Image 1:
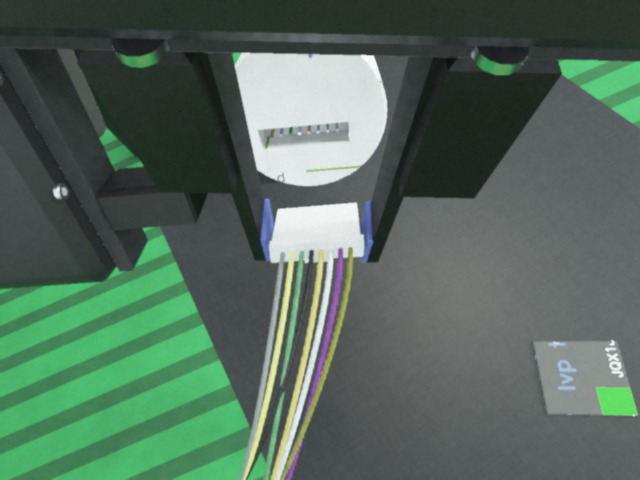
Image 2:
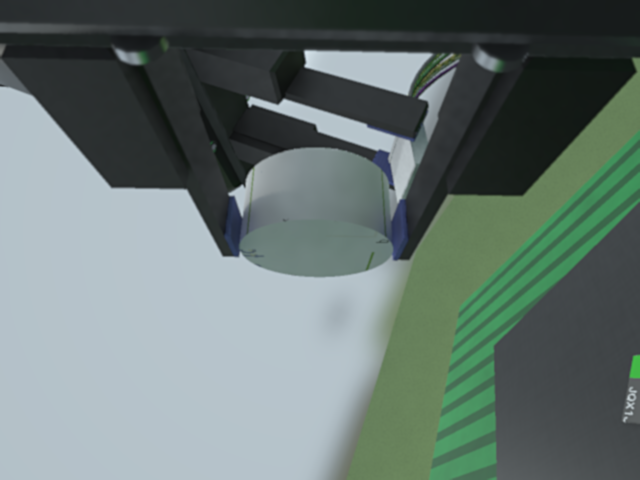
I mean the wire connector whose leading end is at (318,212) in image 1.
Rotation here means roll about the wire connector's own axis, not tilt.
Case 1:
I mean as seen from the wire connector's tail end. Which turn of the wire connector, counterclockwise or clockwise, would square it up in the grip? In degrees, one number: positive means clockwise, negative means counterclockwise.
7
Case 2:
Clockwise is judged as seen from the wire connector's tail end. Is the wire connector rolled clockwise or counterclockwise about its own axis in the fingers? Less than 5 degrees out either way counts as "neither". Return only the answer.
counterclockwise
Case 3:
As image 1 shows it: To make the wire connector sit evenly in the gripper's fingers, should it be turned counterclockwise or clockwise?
clockwise
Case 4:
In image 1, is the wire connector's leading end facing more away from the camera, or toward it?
away
